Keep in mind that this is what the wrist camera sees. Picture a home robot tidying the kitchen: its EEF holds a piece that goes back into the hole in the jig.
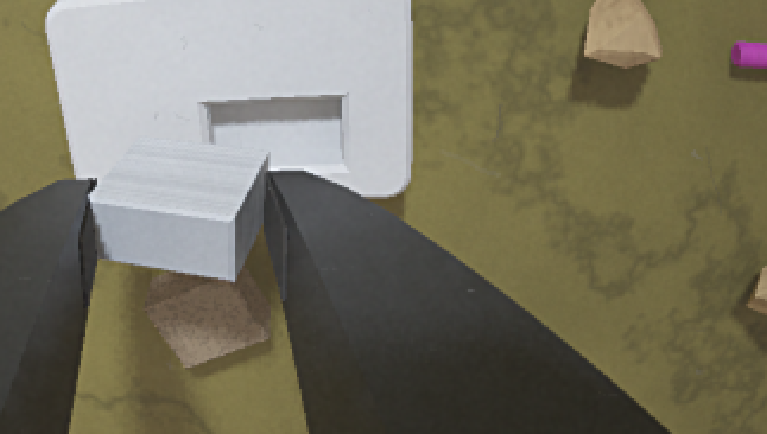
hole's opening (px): (275, 137)
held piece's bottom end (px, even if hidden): (205, 171)
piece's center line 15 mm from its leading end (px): (180, 210)
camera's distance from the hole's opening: 16.2 cm
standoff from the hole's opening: 11 mm
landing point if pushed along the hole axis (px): (209, 146)
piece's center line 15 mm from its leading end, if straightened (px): (197, 210)
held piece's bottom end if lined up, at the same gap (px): (275, 162)
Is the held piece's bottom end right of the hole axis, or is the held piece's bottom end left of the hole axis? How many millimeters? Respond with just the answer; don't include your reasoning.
13 mm left
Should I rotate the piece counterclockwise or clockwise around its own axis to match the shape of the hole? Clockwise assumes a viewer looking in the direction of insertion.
counterclockwise
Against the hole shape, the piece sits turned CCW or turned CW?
CW
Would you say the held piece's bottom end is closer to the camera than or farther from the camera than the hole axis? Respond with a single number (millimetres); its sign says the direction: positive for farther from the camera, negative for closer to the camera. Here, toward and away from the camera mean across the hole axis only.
+3
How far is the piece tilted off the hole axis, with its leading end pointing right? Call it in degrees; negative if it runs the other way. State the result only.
+12
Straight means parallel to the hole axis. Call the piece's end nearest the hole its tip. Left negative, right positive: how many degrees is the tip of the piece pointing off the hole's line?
12°
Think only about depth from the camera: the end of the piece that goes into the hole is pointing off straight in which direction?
Toward the camera
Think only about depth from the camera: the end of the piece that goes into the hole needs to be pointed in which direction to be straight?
Away from the camera
